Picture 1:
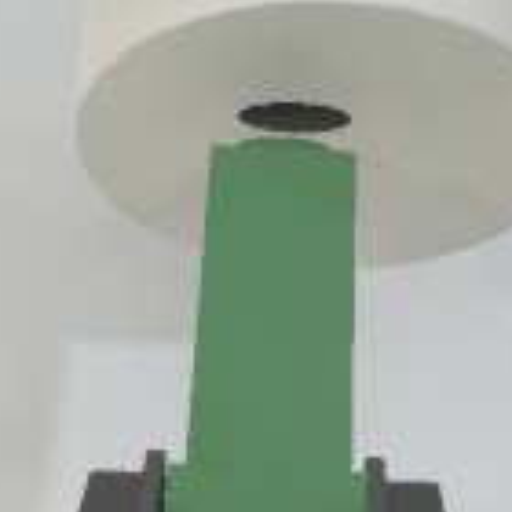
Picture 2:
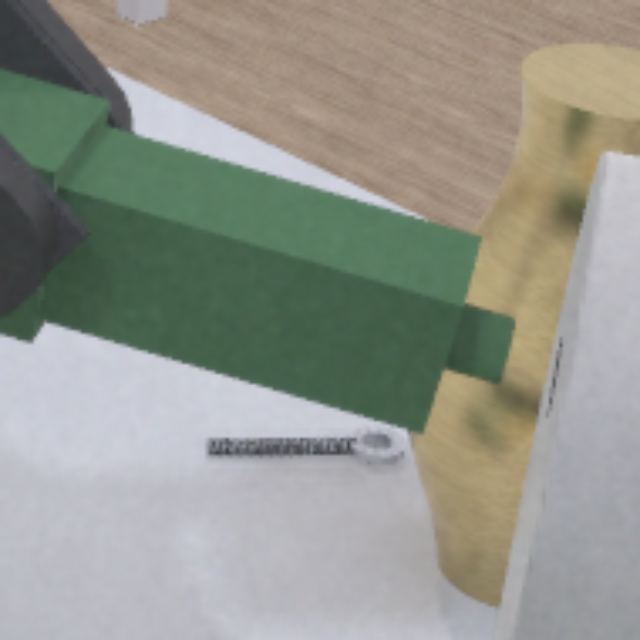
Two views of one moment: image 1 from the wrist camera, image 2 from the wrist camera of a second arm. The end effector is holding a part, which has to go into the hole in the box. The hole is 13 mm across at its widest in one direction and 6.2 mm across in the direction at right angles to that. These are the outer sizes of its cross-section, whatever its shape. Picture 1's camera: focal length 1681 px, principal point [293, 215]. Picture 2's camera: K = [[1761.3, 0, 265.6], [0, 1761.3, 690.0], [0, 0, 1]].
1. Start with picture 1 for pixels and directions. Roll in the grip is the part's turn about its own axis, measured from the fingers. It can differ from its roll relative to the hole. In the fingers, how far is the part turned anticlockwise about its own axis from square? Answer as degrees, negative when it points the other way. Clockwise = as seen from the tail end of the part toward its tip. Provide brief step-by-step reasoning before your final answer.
Across its tip, its midline runs from [237, 147] to [330, 151]
Square in the fingers, that would run from [237, 147] to [330, 151]
So it's rolled about 0°
So: 0
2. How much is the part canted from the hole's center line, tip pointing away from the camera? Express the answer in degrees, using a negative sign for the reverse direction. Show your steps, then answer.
Tip at [283, 149]
30 mm back along its center line: [273, 378]
If it were straight, that would be at [275, 394]
The difference has a component of 14.0 px nearer to the camera
At about 4.01 px/mm, that's 14.0 / 4.01 = 3.5 mm
Its tail end leans asin(3.5 / 30) = 7° that way, so its tip points further from the camera
So: 7
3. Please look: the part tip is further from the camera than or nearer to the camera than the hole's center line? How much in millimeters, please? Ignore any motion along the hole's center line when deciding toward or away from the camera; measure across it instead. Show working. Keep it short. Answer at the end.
Picture 1: tip at [283, 149], hole at [294, 118]
Picture 2: tip at [507, 351], hole at [555, 376]
Let g be the gap along the axis, d the offset away from picture 1's camera, and s the offset to the right in picture 1
s ≈ -1.1 mm
In picture 1 it looks 3.6 mm out along the axis: 0.84 g + 0.55 d = 3.6
In picture 2 it looks -1.5 mm across the axis (down is positive): 0.88 d + 0.47 s = -1.5
Solving: g = 5.0 mm, d = -1.1 mm
So: nearer, 1.1 mm
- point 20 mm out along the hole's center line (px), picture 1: [289, 272]
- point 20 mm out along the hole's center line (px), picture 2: [355, 339]
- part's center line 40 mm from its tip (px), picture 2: [119, 235]
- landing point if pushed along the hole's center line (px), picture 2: [558, 360]
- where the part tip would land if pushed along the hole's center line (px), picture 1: [285, 112]
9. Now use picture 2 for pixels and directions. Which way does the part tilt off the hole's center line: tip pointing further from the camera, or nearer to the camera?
further
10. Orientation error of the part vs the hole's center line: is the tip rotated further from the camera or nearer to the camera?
further
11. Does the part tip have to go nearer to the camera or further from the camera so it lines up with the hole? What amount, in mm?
nearer, 0.4 mm
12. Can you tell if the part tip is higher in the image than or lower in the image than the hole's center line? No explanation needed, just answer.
higher
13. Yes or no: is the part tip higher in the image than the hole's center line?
yes
